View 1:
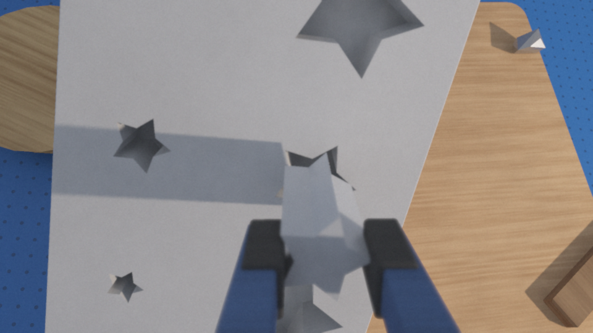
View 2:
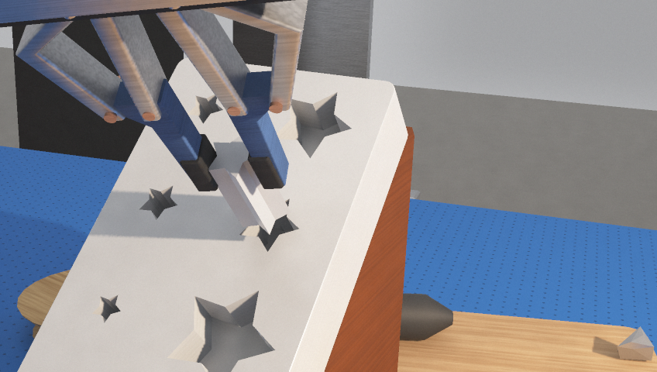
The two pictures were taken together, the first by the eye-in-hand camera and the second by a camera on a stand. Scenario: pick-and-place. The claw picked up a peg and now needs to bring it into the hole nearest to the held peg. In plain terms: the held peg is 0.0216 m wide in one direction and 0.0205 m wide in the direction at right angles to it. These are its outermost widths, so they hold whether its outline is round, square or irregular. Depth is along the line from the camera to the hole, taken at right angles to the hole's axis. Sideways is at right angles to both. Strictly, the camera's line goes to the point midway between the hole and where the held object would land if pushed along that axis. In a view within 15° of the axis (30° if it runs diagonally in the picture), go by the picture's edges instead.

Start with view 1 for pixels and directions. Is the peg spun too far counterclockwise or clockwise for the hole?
Counterclockwise

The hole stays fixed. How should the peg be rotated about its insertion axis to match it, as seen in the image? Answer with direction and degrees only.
clockwise 13.2 degrees

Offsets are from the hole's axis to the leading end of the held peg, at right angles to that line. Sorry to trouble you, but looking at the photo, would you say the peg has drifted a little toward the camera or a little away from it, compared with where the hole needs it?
toward

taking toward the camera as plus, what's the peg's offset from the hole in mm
+1 mm

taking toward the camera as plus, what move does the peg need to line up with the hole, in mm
-1 mm
